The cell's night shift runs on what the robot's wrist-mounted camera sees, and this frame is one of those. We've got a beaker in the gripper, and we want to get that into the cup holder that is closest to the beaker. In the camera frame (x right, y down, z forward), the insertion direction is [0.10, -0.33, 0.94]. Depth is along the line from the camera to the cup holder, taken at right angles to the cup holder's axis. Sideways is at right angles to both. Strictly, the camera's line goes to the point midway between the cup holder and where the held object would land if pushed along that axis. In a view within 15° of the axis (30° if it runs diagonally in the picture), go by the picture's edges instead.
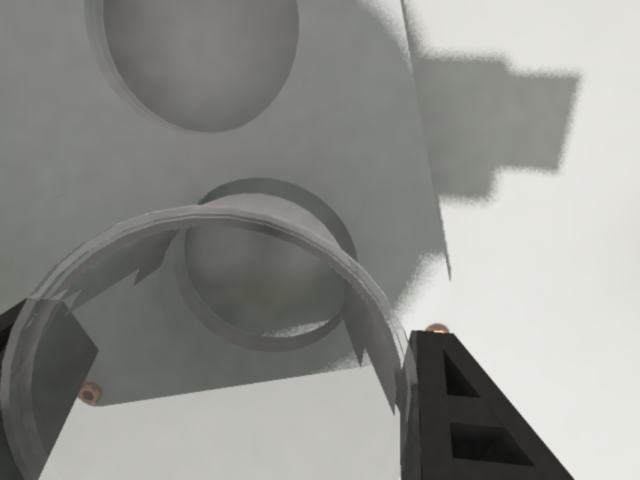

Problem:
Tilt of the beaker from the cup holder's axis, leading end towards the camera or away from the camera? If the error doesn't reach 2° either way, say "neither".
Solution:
Away
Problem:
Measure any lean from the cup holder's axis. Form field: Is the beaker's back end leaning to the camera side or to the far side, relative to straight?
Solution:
The back end leans 10° to the camera side.
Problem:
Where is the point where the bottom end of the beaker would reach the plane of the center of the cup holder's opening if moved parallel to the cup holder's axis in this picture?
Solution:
[264, 268]
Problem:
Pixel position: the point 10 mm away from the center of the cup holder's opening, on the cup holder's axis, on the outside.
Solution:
[255, 287]
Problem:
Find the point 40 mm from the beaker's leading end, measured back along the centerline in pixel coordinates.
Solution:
[226, 374]
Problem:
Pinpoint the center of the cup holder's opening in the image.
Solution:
[264, 270]
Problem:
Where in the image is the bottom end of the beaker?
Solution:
[253, 289]
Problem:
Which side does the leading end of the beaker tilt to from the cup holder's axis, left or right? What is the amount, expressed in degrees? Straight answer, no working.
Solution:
Left, 4°
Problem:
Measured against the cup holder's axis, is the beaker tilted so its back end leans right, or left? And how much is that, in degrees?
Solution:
Right, 4°
